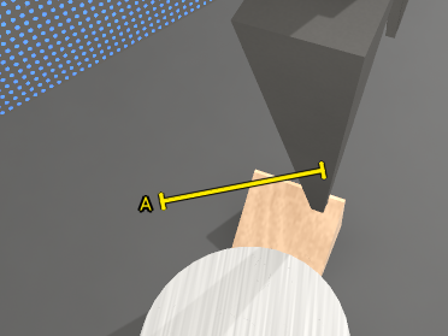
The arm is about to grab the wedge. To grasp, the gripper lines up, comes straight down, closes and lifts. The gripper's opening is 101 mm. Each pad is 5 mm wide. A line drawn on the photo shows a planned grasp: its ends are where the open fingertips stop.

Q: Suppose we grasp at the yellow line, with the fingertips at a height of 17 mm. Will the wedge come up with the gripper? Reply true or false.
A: false
